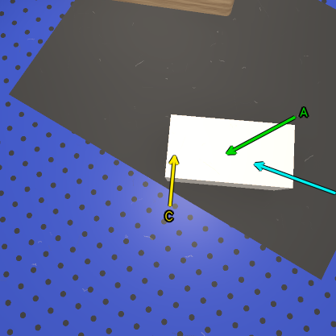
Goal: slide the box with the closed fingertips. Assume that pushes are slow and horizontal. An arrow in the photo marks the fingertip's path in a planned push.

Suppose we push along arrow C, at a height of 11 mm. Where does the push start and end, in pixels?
From (170, 205) to (174, 156)

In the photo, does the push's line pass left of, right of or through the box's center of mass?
Left of it

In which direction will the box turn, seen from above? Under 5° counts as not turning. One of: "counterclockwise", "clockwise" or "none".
clockwise
